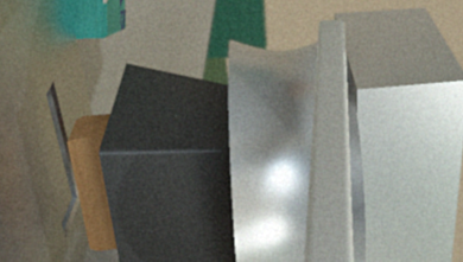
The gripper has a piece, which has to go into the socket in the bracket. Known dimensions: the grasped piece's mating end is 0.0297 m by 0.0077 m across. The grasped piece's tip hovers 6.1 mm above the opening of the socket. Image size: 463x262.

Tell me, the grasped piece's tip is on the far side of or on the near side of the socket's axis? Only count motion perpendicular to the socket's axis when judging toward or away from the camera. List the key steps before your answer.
Tip at (83, 185), socket at (59, 161)
Gap along the axis ≈ 6.1 mm
Pushed straight in, it lands at (53, 186)
Its miss has a component of 4.1 px to the near side
Scale that way ≈ 1.74 px/mm
Offset = 4.1 / 1.74 = 2.4 mm
Final answer: near side
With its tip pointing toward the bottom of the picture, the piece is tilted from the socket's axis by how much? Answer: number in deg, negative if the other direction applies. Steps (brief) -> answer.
Tip at (83, 185)
50 mm back along its center line: (318, 162)
If it were straight, that would be at (319, 175)
The difference has a component of 13.0 px toward the top of the picture
At about 4.75 px/mm, that's 13.0 / 4.75 = 2.7 mm
Its tail end leans asin(2.7 / 50) = 3° that way, so its tip points toward the bottom of the picture
Final answer: 3
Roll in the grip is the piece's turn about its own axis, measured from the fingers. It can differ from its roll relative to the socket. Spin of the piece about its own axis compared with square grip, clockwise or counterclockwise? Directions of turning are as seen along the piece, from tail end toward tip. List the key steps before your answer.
Across its tip, its midline runs from (71, 130) to (93, 235)
Square in the fingers, that would run from (70, 134) to (94, 232)
So it's rolled about 4° clockwise
Final answer: clockwise
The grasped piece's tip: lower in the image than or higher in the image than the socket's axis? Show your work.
Tip at (83, 185), socket at (59, 161)
Gap along the axis ≈ 6.1 mm
Pushed straight in, it lands at (53, 186)
Its miss has a component of 25.5 px toward the bottom of the picture
Scale that way ≈ 4.91 px/mm
Offset = 25.5 / 4.91 = 5.2 mm
Final answer: lower
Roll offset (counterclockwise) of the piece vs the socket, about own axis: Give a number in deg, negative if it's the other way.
-4
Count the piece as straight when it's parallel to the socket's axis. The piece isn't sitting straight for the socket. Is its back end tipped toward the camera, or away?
Away
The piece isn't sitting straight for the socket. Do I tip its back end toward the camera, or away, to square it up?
Toward
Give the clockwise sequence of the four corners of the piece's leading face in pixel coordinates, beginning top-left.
(76, 120), (96, 223), (89, 248), (67, 142)
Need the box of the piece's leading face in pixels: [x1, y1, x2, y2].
[67, 120, 96, 248]
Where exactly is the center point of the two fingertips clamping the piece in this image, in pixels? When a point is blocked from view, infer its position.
(330, 137)
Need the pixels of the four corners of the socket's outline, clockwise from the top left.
(53, 85), (80, 196), (66, 233), (35, 118)
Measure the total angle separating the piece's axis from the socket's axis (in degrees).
4
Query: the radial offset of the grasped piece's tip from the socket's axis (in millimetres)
5.7
